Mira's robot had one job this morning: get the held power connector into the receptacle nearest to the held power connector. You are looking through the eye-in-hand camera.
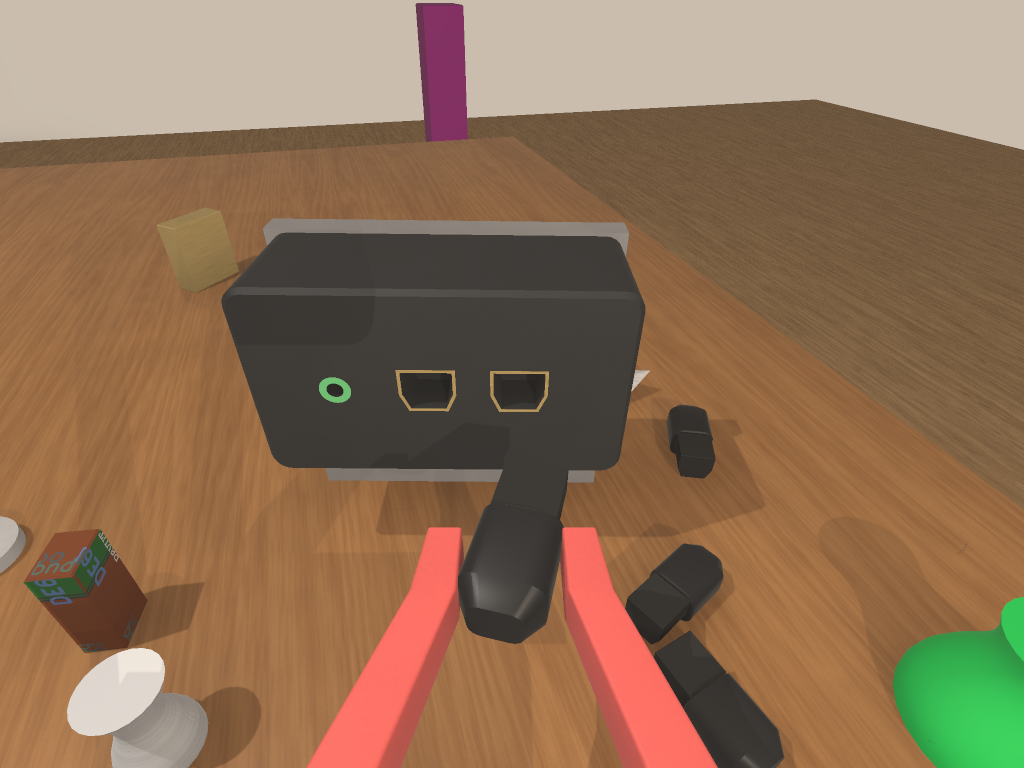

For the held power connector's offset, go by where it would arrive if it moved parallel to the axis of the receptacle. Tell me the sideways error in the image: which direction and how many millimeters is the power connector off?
Right, 4.7 mm
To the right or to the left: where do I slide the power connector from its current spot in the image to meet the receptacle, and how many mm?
To the left, 4.7 mm
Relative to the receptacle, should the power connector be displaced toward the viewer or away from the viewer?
Away from the viewer
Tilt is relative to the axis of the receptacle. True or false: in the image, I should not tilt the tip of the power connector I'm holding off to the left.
False
